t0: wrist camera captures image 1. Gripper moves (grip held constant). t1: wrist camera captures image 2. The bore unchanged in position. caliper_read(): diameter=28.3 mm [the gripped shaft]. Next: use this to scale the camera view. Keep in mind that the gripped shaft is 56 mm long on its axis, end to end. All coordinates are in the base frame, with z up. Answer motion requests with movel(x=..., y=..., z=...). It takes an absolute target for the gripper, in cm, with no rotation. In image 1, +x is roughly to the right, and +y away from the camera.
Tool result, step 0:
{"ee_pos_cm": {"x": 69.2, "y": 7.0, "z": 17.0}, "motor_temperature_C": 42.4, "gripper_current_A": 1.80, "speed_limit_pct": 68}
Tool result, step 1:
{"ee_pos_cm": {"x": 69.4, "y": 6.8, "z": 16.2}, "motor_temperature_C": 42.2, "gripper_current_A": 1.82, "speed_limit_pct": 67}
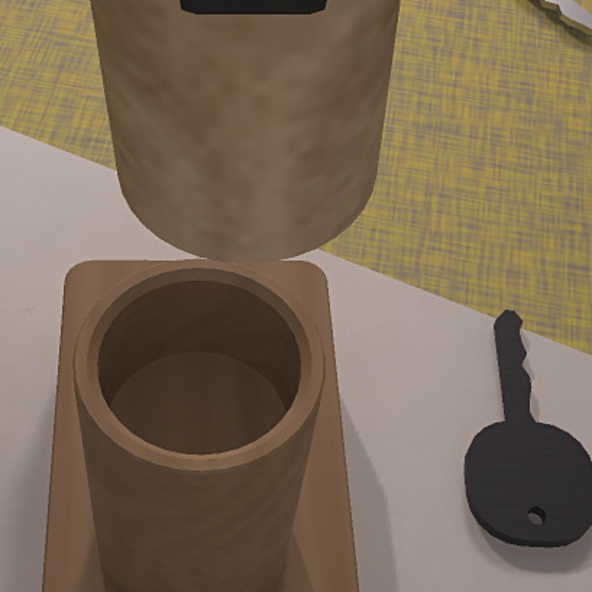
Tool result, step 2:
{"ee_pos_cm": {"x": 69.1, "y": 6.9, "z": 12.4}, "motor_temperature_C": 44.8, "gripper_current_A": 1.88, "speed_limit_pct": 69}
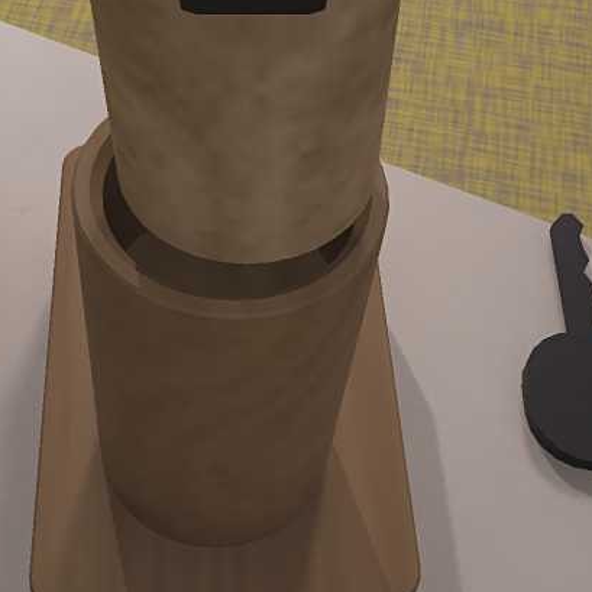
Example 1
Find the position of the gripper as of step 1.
{"x": 69.4, "y": 6.8, "z": 16.2}

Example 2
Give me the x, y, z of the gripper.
{"x": 69.1, "y": 6.9, "z": 12.4}
